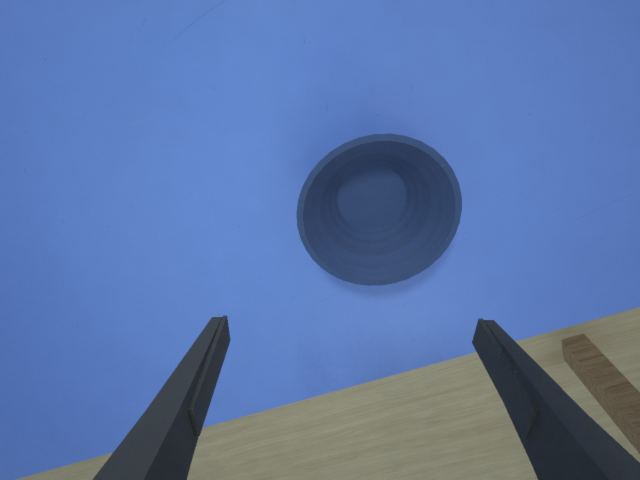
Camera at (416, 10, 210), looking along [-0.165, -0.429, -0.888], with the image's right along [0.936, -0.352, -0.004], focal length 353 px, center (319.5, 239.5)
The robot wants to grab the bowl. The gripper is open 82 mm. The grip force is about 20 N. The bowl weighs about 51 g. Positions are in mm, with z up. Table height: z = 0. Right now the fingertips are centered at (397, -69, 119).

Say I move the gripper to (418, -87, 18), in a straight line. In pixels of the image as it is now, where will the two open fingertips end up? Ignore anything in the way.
(313, 225) and (449, 227)

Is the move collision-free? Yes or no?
No

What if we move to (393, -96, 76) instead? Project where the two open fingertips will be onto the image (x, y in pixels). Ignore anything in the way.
(268, 309) and (440, 311)

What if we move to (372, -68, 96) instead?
(185, 304) and (389, 306)

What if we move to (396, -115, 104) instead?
(285, 381) and (476, 383)

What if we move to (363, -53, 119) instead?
(113, 320) and (361, 323)

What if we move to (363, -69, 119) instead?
(142, 353) and (376, 355)

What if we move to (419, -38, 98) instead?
(258, 201) and (499, 204)

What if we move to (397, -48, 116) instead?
(200, 272) and (459, 274)

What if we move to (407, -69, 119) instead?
(255, 319) and (504, 322)
